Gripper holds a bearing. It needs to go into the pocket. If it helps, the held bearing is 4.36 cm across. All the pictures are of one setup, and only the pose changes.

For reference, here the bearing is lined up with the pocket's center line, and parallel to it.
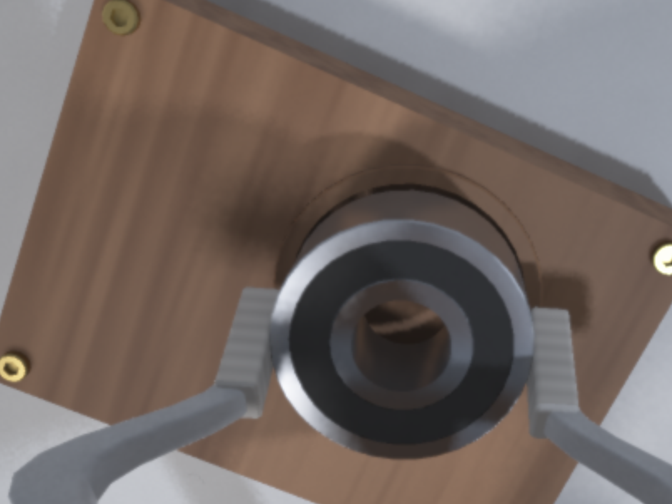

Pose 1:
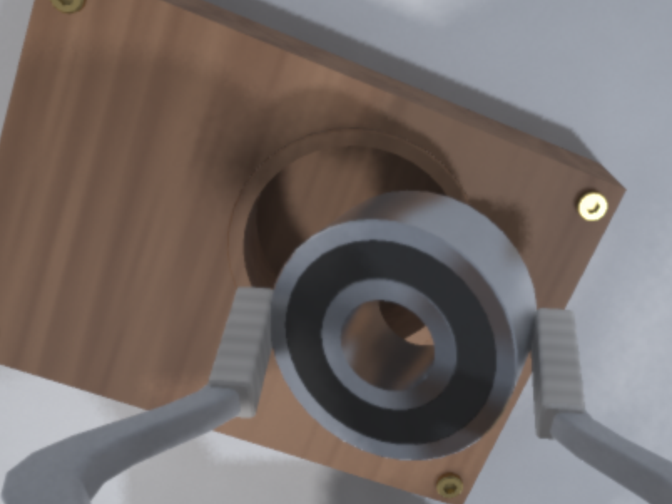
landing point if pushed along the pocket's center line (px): [416, 268]
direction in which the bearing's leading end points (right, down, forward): [0.30, -0.30, 0.91]

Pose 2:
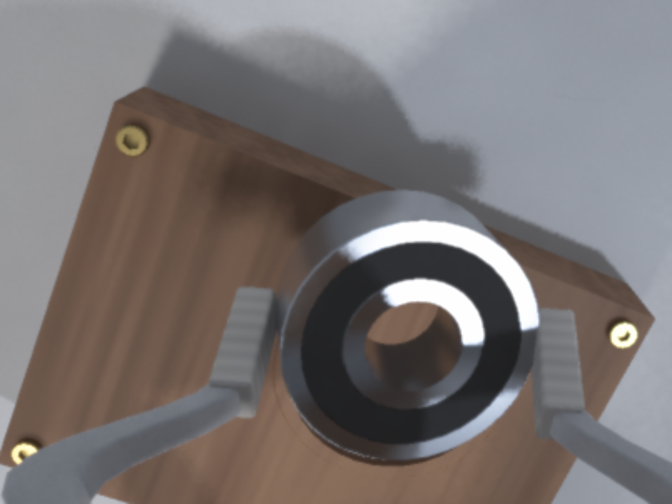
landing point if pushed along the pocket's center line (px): [393, 275]
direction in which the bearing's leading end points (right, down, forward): [-0.22, -0.31, 0.92]

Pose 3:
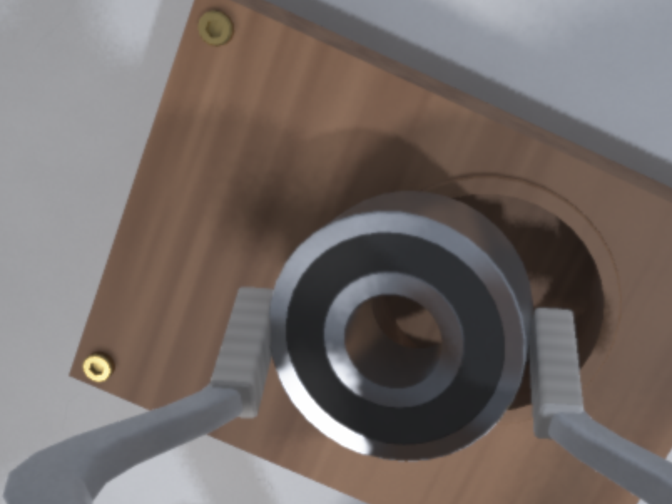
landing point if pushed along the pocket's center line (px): [417, 298]
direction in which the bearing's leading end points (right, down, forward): [0.19, -0.23, 0.95]

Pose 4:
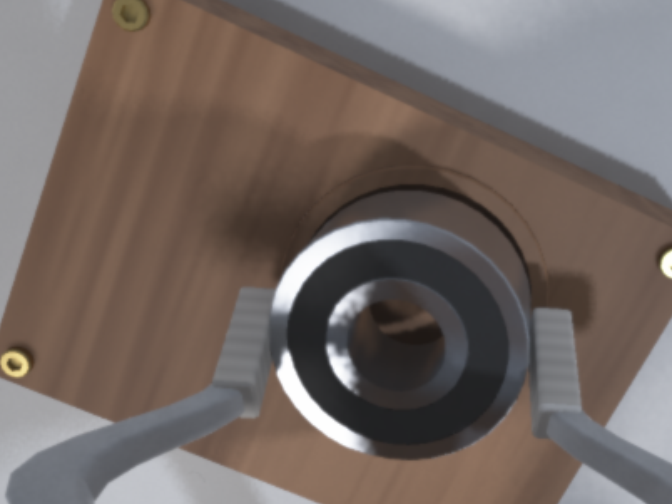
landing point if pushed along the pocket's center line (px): [413, 298]
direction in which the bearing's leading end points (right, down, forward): [0.14, -0.30, 0.95]

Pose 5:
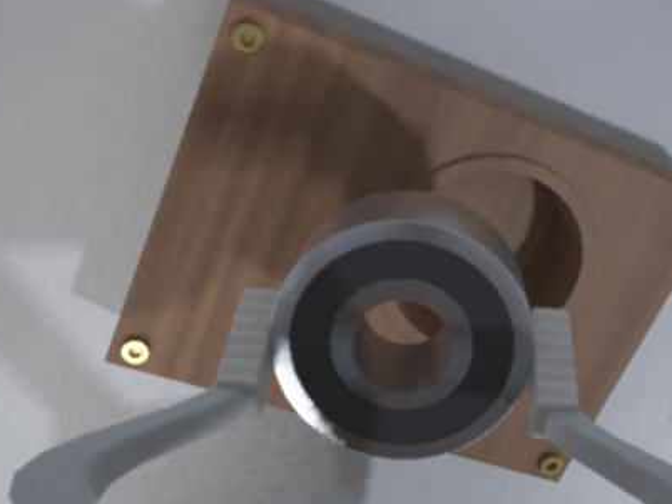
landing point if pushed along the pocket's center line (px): [390, 243]
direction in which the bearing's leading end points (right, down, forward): [0.02, -0.31, 0.95]
